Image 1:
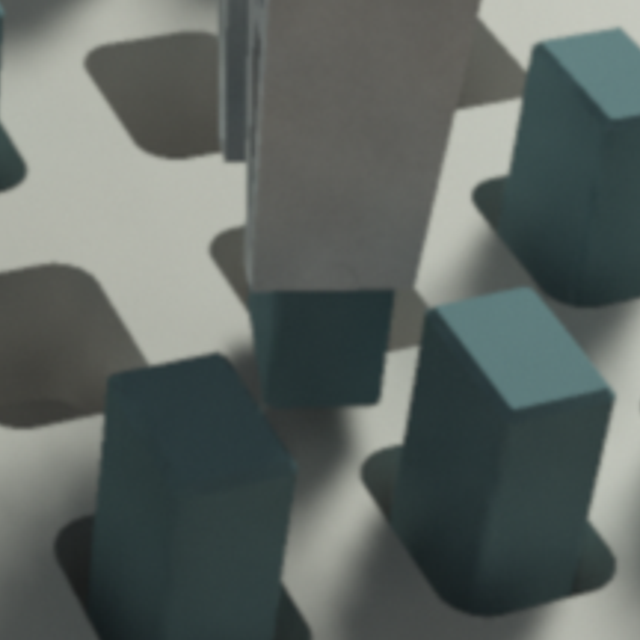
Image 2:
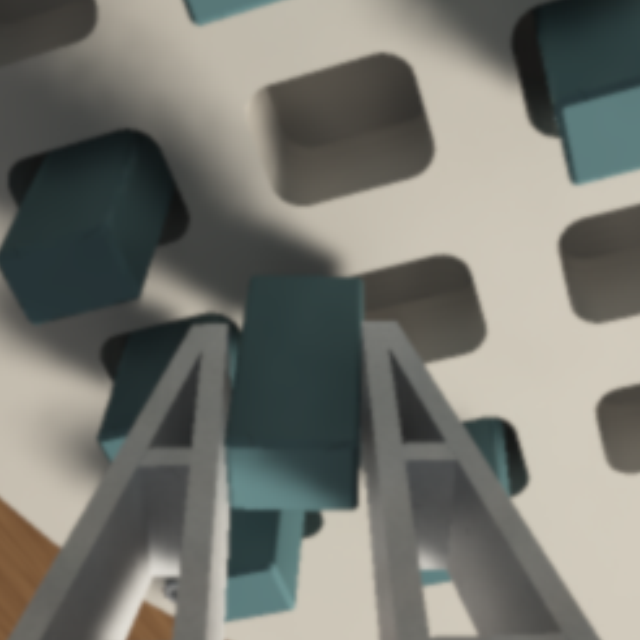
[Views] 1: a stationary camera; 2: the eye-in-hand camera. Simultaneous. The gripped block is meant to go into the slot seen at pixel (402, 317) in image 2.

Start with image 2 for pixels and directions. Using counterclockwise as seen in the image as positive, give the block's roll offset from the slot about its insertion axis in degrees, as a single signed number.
-18
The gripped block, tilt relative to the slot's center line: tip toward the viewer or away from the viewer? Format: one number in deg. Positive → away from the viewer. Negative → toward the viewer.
1
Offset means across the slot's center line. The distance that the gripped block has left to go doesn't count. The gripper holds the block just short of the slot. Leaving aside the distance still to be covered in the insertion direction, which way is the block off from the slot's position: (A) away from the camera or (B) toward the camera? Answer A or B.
B
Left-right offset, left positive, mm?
13.7 mm
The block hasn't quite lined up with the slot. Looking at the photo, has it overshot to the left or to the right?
It has overshot to the left.
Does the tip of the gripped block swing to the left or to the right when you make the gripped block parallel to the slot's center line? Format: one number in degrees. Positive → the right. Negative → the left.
1
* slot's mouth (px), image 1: [321, 285]
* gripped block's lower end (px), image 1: [312, 358]
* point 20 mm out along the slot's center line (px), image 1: [345, 118]
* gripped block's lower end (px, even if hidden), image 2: [306, 306]
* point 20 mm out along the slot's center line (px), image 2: [402, 404]
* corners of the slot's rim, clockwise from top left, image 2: [309, 286], [464, 247], [493, 348], [346, 382]
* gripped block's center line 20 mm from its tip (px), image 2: [299, 391]
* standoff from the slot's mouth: 2.1 mm
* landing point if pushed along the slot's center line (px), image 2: [307, 298]
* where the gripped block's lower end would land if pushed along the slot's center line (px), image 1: [309, 376]
